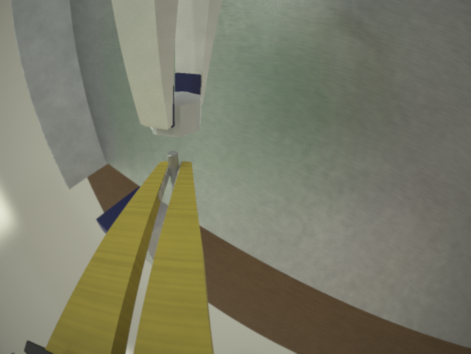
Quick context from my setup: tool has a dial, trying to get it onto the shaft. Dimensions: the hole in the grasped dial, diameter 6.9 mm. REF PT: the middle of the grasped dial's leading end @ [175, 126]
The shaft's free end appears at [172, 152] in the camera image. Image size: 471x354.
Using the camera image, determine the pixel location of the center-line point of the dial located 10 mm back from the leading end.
[175, 108]

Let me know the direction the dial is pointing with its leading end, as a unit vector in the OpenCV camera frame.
[-0.08, 0.83, 0.55]

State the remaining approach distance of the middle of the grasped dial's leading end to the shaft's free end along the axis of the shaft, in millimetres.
19 mm

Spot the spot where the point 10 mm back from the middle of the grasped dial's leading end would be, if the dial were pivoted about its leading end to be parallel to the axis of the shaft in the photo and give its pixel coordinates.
[174, 109]

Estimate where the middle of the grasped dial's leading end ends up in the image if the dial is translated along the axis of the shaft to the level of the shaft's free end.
[178, 156]

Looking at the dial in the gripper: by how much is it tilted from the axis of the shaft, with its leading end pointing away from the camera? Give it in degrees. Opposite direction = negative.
0

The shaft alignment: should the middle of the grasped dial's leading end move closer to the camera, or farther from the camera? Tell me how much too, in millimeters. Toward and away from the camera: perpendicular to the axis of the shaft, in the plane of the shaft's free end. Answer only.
6 mm farther
